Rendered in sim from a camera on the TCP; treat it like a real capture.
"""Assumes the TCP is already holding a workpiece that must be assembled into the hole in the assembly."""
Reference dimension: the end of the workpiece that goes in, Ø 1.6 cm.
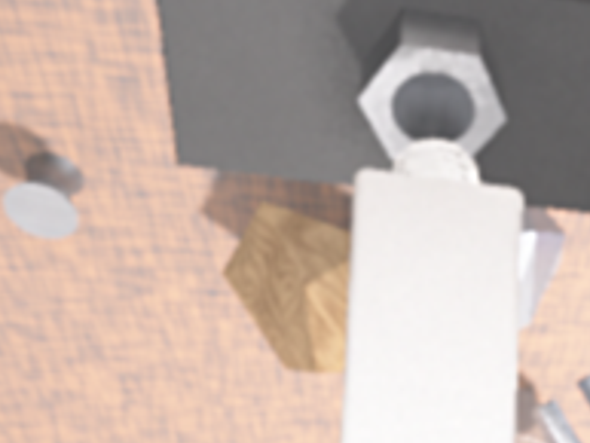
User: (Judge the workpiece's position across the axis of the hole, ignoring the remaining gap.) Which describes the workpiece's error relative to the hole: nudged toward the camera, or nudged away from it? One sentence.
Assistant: It's nudged toward the camera.
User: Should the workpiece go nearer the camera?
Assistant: No
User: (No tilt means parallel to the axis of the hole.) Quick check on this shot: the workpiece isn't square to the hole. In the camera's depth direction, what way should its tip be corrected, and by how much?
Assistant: Toward the camera, 2°
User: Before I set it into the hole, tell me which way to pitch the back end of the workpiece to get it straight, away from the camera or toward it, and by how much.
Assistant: Away from the camera by 2°
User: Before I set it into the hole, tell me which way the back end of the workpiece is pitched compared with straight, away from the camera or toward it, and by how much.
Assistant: Toward the camera by 2°
